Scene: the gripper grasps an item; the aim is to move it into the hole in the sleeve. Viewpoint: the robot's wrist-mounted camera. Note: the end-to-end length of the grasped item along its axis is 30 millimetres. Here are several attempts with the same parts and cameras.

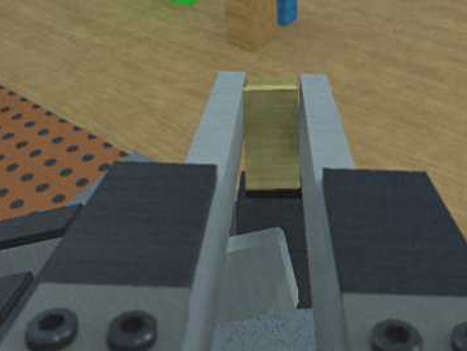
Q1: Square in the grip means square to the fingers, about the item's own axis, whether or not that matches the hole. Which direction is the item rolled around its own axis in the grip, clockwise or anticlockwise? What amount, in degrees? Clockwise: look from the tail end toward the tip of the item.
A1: Clockwise, 0.2°
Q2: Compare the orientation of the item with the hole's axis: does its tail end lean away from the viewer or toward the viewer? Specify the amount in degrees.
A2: Away, 3.2°
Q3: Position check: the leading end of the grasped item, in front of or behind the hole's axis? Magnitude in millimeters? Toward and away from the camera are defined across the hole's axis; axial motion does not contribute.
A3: In front, 2.9 mm
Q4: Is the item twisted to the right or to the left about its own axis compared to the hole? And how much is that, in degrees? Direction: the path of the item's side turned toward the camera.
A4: 0.0°
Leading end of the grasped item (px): [273, 181]
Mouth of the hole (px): [275, 185]

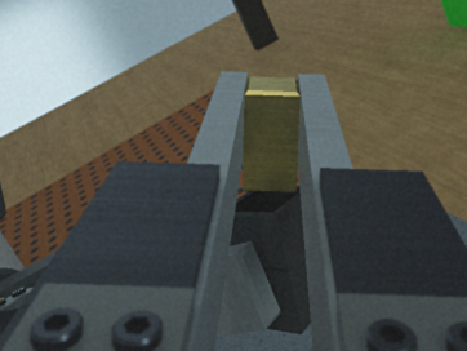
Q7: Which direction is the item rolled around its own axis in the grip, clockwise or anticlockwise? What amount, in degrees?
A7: 0.0°
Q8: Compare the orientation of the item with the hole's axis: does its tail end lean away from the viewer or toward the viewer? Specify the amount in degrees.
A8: Toward, 10.9°
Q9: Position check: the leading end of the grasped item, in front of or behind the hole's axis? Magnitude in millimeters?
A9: Behind, 2.9 mm
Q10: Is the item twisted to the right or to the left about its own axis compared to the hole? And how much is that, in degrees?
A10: Right, 31.2°
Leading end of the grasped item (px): [269, 181]
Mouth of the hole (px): [265, 199]
